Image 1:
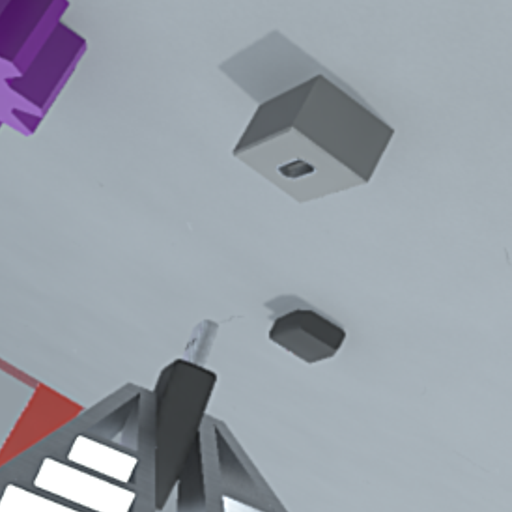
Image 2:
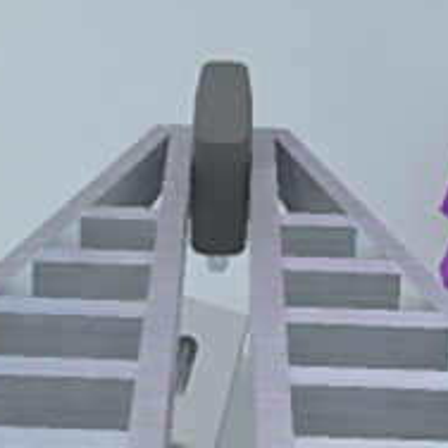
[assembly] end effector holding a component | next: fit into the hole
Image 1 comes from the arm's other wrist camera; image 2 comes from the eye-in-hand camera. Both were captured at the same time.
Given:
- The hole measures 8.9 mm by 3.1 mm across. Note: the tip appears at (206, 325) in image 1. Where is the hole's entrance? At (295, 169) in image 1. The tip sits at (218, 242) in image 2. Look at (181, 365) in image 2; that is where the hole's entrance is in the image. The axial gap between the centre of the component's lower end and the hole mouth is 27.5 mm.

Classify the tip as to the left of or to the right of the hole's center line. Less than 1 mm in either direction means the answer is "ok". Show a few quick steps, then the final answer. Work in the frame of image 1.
Tip at (206, 325), hole at (295, 169)
Gap along the axis ≈ 27.5 mm
Pushed straight in, it lands at (292, 169)
Its miss has a component of 3.1 px to the left
Scale that way ≈ 6.71 px/mm
Offset = 3.1 / 6.71 = 0.5 mm
Answer: ok

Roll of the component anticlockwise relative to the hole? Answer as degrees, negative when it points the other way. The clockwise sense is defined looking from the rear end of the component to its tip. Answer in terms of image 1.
12

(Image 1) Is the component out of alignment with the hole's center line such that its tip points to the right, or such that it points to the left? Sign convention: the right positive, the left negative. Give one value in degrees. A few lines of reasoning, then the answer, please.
Tip at (206, 325)
10 mm back along its center line: (181, 391)
If it were straight, that would be at (172, 387)
The difference has a component of 9.8 px to the right
At about 7.21 px/mm, that's 9.8 / 7.21 = 1.4 mm
Its rear end leans asin(1.4 / 10) = 8° that way, so its tip points to the left
Answer: -8
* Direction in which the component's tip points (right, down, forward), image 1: [0.35, -0.88, 0.33]
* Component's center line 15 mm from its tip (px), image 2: (221, 165)
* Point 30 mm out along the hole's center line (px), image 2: (218, 234)
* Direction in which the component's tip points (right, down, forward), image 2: [-0.04, 0.72, 0.69]
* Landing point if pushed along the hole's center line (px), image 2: (184, 361)

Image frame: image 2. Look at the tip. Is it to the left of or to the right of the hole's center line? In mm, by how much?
0.2 mm right

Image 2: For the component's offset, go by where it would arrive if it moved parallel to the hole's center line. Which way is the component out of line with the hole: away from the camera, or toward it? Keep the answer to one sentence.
It is out of line away from the camera.
